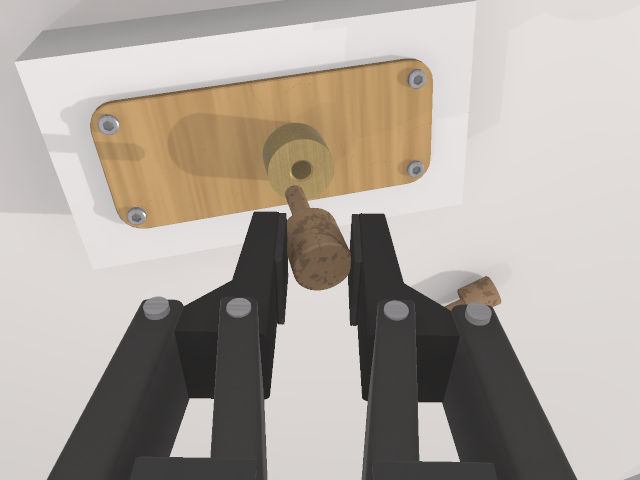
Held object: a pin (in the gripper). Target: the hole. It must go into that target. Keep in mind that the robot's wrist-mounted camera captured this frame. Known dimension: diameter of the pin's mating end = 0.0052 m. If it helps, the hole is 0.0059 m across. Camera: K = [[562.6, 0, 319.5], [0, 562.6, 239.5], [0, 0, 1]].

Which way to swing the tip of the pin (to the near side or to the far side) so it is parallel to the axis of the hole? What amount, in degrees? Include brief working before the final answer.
If it were straight, the pin would be seen about 29° from end-on
It's seen about 34° from end-on
Its back end leans 34 - 29 = 5° to the far side, so its tip points to the near side
=> 5° to the far side
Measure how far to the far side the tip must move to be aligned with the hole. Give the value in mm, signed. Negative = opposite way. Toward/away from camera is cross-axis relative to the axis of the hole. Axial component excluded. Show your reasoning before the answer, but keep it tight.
Tip at (294, 193), hole at (301, 171)
Gap along the axis ≈ 7.1 mm
Pushed straight in, it lands at (290, 182)
Its miss has a component of 6.3 px to the far side
Scale that way ≈ 3.09 px/mm
Offset = 6.3 / 3.09 = 2.0 mm
=> -2.0
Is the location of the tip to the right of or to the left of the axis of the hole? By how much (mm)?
4.2 mm left
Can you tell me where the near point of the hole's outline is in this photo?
(298, 162)
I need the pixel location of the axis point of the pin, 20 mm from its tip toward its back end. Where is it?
(310, 235)
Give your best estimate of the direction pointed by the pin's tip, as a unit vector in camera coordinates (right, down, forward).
[-0.24, -0.59, 0.77]
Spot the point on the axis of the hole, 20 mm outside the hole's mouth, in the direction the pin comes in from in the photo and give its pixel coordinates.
(315, 204)
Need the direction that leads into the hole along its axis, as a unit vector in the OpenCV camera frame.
[-0.20, -0.53, 0.82]
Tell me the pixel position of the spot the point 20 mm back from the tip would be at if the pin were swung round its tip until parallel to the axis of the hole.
(307, 230)
